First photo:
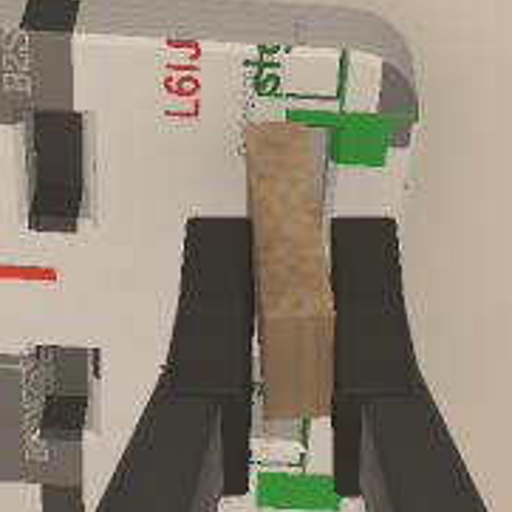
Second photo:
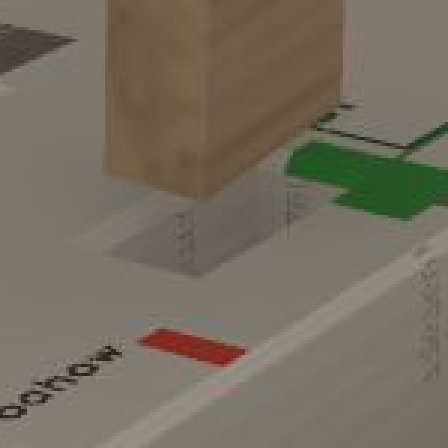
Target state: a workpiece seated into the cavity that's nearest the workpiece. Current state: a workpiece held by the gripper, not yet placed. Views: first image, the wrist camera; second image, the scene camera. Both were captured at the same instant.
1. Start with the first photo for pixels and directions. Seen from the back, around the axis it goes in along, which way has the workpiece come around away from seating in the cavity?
Counterclockwise
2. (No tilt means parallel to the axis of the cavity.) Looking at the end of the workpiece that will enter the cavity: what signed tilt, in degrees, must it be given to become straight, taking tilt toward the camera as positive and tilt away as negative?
-3°
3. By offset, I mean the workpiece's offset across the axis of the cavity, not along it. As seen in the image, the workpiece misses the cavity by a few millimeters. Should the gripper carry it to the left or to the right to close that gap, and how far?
To the right, 2.8 mm
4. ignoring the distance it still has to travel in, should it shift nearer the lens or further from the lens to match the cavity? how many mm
further from the lens, 4.0 mm
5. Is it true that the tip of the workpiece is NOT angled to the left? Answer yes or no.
no
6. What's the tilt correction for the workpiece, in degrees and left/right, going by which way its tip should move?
5° right
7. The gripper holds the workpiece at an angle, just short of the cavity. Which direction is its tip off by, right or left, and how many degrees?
Left, 5 degrees
